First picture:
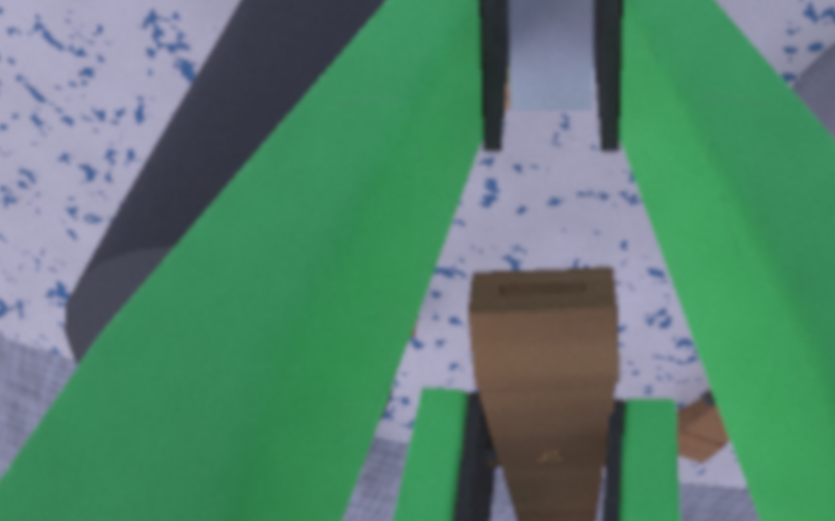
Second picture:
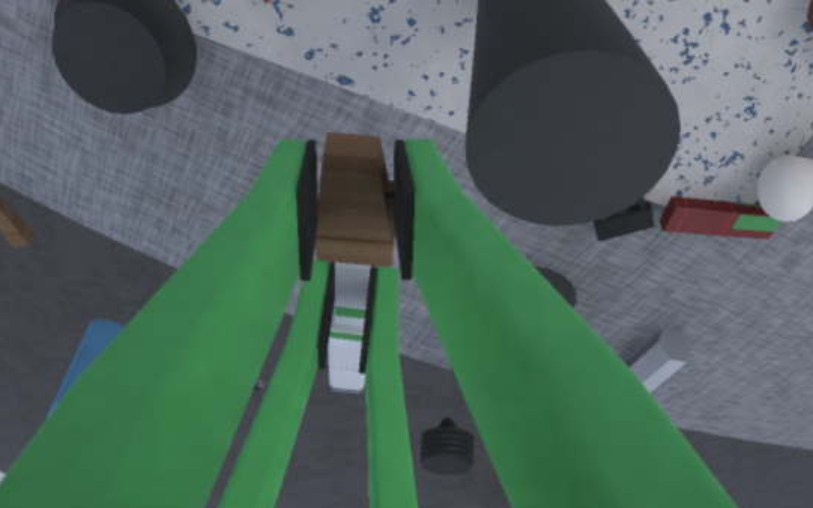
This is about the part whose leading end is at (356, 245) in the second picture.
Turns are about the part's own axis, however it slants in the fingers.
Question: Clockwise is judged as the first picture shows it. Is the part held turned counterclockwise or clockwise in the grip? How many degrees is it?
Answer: 7° counterclockwise
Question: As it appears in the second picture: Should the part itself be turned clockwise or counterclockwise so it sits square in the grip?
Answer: Counterclockwise
